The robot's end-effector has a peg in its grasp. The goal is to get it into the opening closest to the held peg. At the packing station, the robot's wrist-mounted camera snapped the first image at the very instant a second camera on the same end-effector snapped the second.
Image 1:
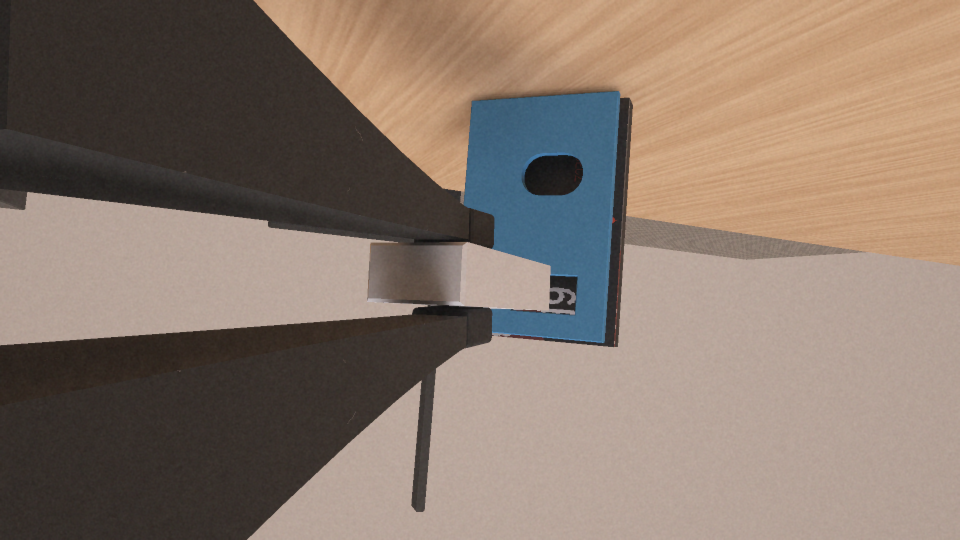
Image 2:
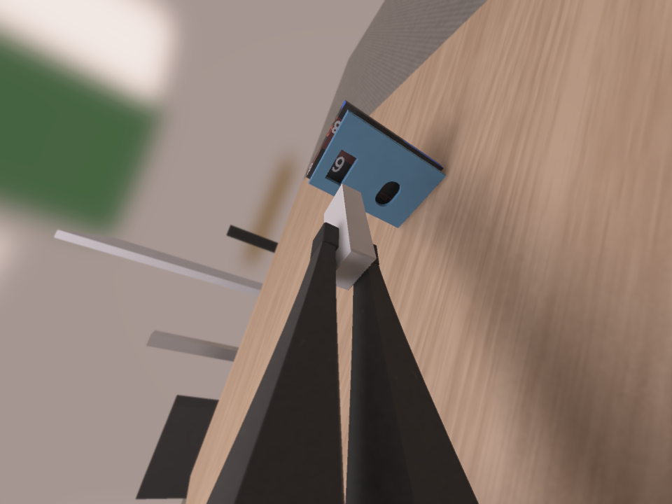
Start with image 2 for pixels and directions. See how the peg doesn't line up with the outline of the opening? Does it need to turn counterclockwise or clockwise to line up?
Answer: clockwise
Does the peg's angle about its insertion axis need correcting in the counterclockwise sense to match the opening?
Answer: No.
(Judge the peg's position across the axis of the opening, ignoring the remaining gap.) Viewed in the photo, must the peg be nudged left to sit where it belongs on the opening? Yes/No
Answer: No
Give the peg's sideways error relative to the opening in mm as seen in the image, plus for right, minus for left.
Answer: -2.6 mm
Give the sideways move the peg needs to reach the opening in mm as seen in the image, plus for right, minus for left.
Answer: +2.6 mm
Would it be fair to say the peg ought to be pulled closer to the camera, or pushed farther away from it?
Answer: pulled
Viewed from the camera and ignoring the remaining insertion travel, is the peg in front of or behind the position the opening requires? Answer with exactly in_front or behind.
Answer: behind
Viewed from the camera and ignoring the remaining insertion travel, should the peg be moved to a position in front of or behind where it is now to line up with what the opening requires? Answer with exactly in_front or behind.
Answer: in_front
